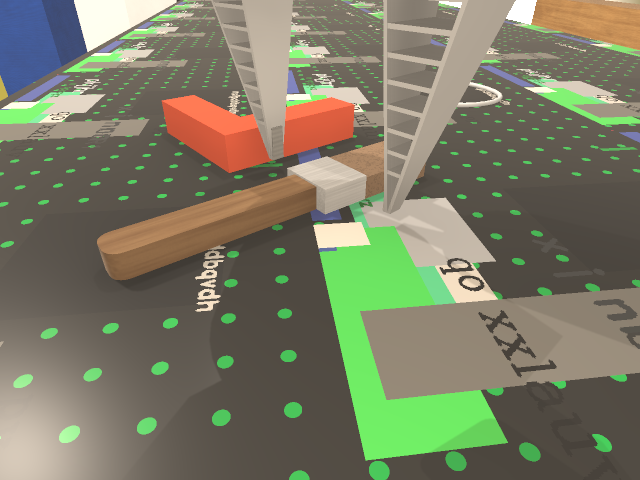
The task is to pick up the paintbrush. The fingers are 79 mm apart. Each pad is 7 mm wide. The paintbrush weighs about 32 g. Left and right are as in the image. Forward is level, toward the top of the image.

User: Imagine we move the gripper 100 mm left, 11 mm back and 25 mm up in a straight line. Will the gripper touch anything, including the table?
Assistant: Yes.
